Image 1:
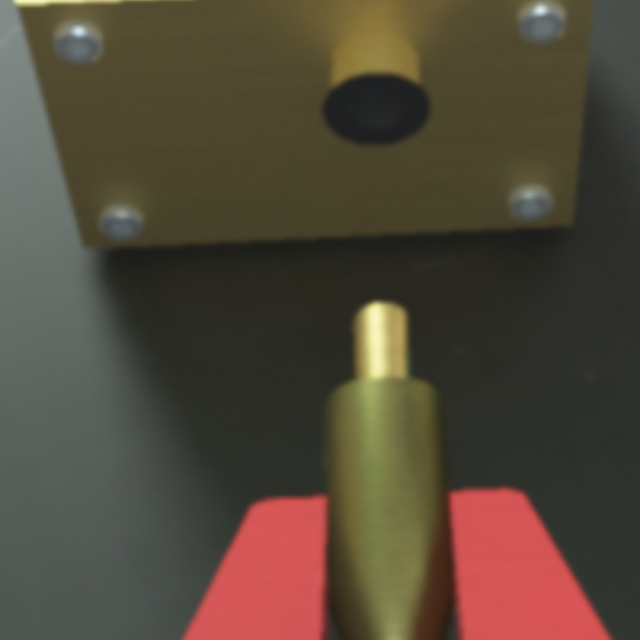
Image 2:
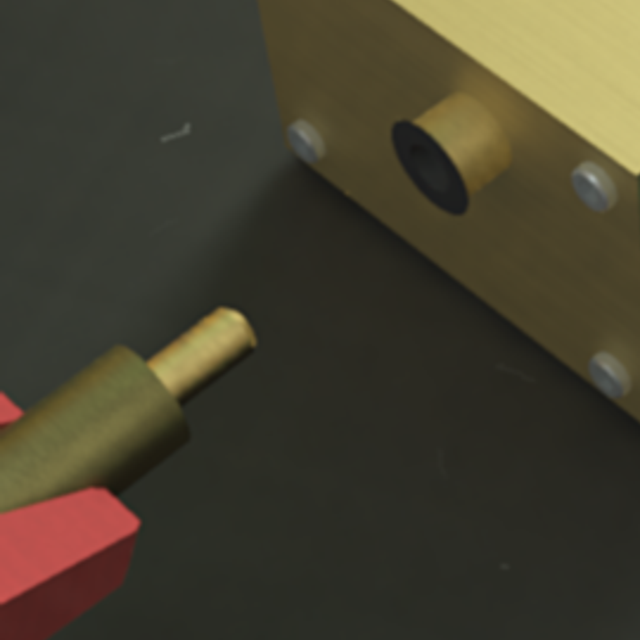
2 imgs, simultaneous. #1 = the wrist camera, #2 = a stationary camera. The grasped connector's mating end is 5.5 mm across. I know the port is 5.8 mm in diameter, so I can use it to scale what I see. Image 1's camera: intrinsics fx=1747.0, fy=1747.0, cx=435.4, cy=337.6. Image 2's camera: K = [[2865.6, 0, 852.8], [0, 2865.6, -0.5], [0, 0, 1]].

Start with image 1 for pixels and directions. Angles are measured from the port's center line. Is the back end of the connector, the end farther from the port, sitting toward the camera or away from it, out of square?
Away from it
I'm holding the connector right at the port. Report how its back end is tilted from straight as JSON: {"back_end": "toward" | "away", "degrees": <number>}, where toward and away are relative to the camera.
{"back_end": "away", "degrees": 2}
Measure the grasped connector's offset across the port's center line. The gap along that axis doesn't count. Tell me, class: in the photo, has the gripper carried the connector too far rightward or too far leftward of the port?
It has carried it too far leftward.
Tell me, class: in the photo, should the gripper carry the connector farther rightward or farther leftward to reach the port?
It should carry it farther rightward.
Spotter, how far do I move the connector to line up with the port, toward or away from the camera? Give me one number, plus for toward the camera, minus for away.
+3.4 mm
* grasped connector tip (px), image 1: [381, 314]
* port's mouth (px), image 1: [376, 109]
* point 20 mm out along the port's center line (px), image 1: [384, 257]
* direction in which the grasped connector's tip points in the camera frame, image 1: [-0.05, -0.83, 0.55]
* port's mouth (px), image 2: [430, 167]
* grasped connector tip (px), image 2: [241, 326]
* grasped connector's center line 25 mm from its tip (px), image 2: [31, 485]
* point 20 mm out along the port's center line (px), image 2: [276, 281]
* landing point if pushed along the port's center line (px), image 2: [429, 187]
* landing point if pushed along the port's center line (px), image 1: [372, 131]
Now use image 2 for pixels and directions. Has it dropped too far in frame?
Yes
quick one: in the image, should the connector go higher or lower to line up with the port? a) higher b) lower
a
